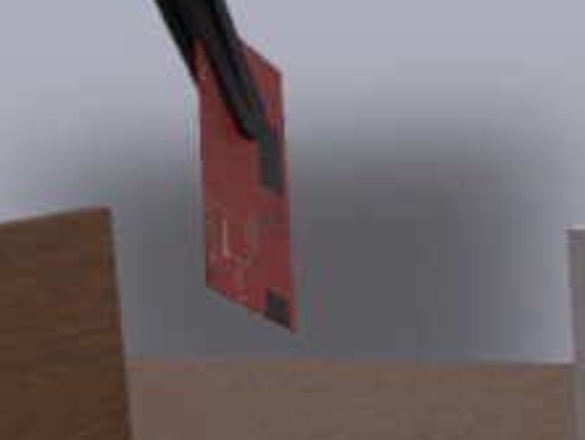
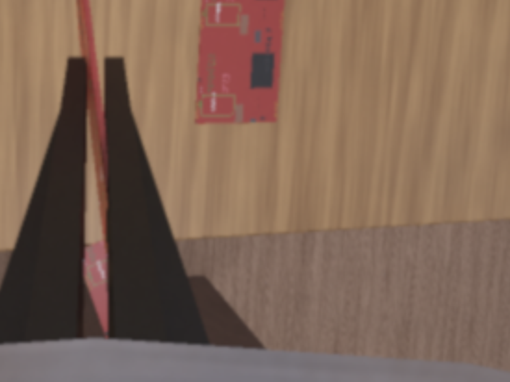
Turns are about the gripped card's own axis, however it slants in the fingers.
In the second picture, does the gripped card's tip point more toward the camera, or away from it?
away
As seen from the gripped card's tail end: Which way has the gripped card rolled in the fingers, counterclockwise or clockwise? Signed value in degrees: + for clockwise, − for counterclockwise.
-7
